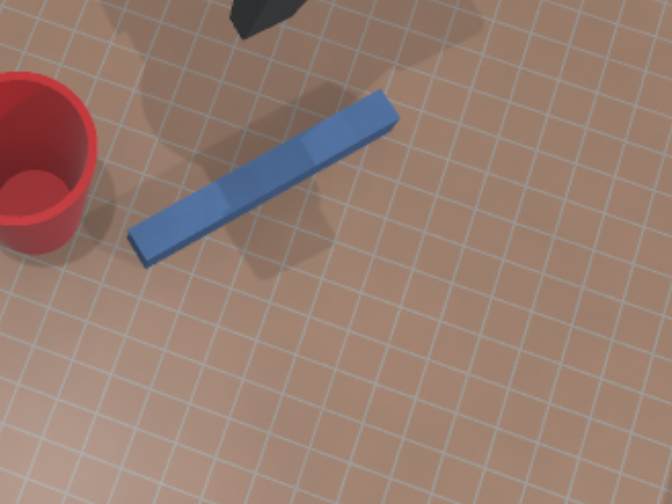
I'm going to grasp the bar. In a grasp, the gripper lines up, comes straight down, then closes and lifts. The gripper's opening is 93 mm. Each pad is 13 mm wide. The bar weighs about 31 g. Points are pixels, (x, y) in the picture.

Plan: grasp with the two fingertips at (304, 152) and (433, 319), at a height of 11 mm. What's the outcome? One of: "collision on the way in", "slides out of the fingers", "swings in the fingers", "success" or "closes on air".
collision on the way in
